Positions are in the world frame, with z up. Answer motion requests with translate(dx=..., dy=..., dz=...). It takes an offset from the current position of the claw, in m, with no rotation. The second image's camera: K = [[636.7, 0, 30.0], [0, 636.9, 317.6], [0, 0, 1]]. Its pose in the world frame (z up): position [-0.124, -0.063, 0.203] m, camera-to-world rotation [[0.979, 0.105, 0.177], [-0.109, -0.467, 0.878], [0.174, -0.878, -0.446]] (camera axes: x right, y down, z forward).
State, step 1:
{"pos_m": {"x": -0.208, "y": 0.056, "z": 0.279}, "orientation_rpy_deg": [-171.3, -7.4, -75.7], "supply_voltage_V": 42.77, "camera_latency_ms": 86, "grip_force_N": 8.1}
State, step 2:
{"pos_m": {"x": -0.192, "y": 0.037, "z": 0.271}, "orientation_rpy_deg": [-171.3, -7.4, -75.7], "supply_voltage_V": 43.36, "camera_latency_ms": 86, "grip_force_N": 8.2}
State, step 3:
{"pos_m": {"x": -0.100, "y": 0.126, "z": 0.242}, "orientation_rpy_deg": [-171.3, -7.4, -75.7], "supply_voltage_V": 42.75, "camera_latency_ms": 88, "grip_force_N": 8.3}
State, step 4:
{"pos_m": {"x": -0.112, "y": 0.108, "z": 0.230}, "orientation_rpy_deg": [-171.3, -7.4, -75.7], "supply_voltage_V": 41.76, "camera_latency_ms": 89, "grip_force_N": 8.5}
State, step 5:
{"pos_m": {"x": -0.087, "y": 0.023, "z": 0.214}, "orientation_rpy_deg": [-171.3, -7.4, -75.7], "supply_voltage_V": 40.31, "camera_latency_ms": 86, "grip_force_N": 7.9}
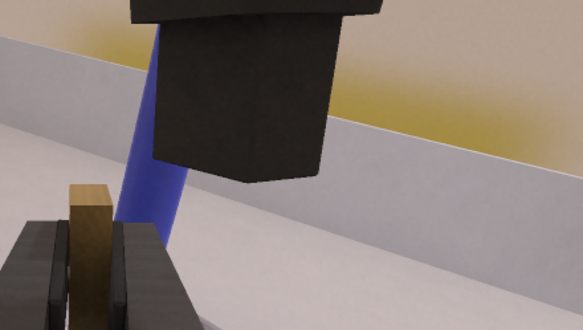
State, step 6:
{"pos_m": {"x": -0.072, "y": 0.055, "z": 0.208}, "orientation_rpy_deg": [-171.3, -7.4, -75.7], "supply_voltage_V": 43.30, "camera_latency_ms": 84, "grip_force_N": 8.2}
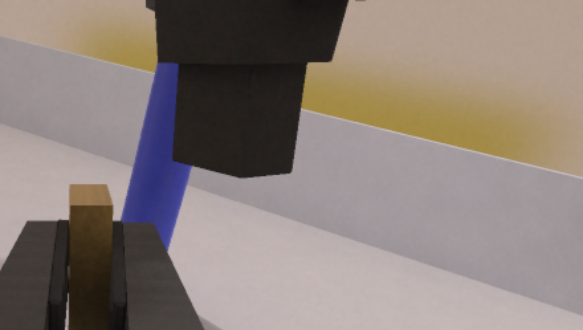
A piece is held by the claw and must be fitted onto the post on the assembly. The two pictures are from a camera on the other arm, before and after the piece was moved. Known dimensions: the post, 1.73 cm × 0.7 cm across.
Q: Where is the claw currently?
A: {"x": -0.072, "y": 0.055, "z": 0.208}
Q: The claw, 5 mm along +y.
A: translate(dx=0.000, dy=0.005, dz=0.000)
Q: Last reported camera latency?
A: 84 ms
